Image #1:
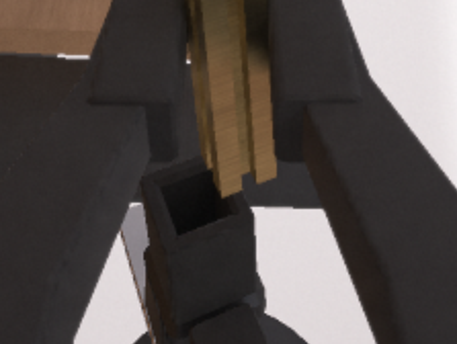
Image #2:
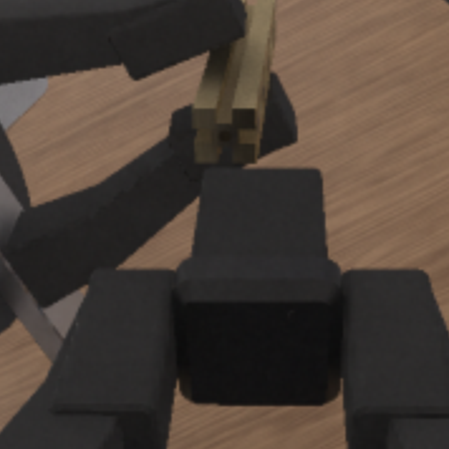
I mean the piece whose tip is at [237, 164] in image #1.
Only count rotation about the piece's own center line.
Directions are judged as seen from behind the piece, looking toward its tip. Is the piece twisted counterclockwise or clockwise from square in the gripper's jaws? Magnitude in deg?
counterclockwise, 22.7 degrees
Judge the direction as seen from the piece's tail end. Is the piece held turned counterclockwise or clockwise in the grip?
counterclockwise
